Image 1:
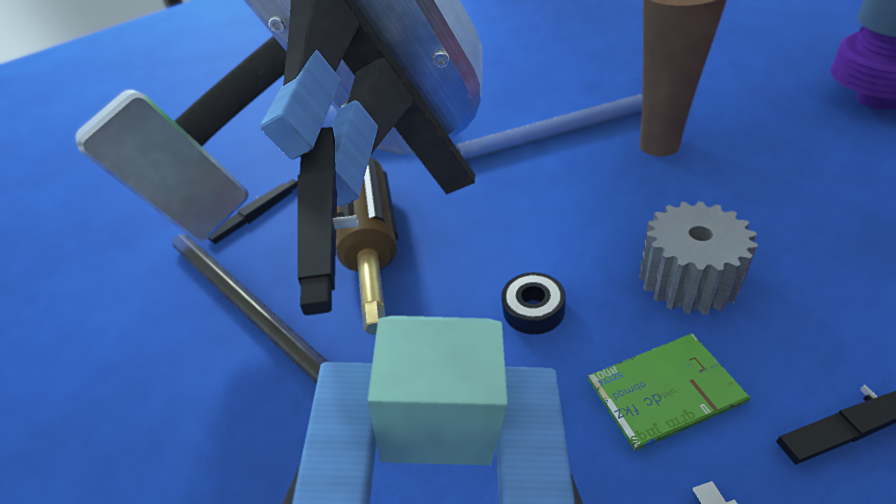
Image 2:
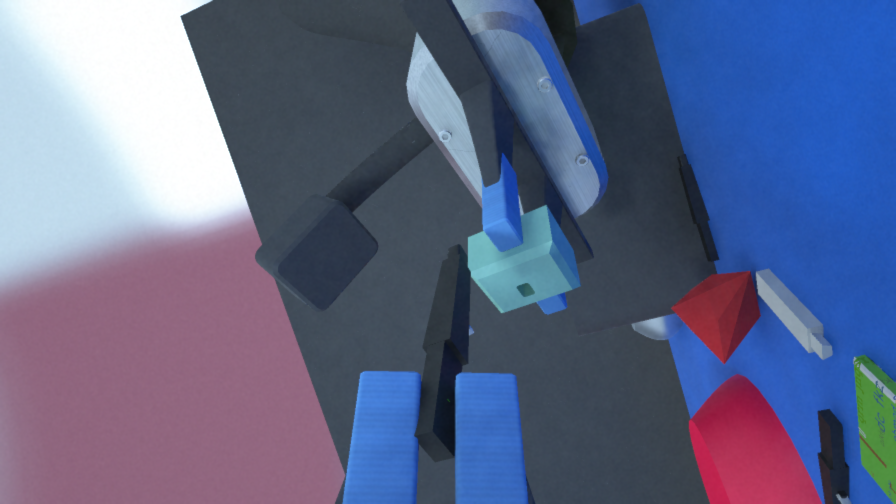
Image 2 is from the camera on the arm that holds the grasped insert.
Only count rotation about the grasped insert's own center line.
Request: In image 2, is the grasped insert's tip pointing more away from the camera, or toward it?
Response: away
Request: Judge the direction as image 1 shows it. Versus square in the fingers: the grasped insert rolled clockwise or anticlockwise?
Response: clockwise
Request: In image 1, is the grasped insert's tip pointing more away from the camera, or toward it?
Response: toward
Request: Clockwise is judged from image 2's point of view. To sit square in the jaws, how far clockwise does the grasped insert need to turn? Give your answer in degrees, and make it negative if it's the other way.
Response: 30
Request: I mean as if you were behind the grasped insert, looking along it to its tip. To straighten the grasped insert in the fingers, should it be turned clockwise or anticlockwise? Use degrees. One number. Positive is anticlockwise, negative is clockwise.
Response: -30
